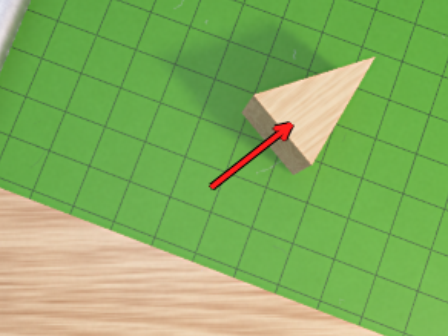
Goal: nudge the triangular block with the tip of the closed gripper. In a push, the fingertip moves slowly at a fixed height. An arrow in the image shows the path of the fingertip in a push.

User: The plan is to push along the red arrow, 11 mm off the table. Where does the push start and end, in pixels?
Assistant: From (212, 186) to (289, 125)

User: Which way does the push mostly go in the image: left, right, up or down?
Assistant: right

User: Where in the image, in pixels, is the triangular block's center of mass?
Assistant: (303, 113)

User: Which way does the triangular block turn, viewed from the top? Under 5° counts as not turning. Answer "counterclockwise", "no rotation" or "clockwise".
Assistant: no rotation
